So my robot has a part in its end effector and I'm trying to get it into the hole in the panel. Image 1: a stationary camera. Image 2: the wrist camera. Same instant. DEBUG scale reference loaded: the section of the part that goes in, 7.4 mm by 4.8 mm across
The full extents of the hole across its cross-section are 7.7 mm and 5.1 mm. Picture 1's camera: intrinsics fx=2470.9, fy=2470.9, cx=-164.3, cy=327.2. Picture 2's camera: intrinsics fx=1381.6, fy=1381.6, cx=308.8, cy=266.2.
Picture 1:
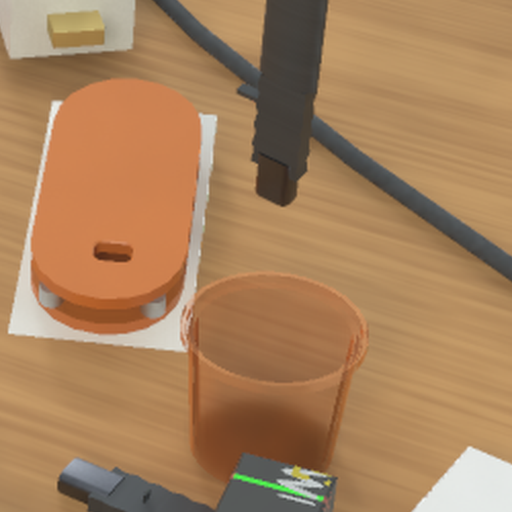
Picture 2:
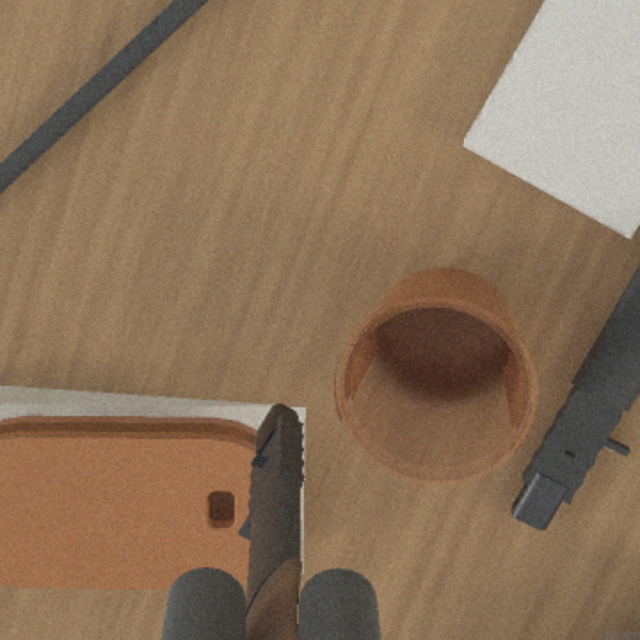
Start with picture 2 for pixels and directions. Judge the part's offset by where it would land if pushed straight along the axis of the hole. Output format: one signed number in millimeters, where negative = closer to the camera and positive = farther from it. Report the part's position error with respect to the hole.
-31

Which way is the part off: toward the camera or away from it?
Toward the camera, 31 mm.

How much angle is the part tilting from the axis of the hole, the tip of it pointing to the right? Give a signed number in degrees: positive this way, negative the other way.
0.0

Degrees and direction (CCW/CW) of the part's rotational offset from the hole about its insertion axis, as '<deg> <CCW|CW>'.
28.7 CW

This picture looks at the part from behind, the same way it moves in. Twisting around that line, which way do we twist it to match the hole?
Counterclockwise.

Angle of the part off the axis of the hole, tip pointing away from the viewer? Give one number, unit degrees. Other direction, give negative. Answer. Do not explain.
0.0
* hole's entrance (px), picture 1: (113, 251)
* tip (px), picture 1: (275, 194)
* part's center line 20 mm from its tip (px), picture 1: (284, 113)
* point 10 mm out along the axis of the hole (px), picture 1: (114, 215)
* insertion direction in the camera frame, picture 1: [0.05, 0.68, 0.73]
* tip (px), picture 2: (277, 424)
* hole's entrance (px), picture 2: (221, 510)
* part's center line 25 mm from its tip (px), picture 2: (275, 495)
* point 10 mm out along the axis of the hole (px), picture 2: (218, 536)
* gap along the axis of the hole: 30 mm
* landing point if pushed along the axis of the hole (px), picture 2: (279, 358)
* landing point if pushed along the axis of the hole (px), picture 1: (263, 304)

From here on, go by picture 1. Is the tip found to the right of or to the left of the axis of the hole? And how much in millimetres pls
right, 30 mm
